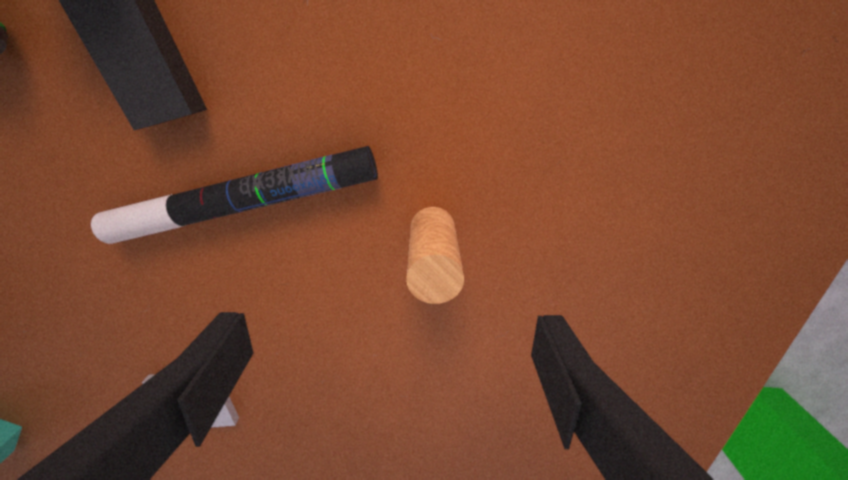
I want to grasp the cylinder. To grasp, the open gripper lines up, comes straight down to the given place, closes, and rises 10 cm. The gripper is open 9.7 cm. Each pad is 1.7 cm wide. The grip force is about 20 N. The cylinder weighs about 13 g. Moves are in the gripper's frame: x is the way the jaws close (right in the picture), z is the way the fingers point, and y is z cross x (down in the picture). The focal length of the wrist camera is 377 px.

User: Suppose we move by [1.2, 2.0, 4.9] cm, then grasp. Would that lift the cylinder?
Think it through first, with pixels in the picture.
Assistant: Open fingertips: [325, 299] and [526, 301]
Their height above the table: 3.1 cm
Way in: clear.
Between the pads: nothing. They close 0.4 cm to the side of it.
Answer: No.
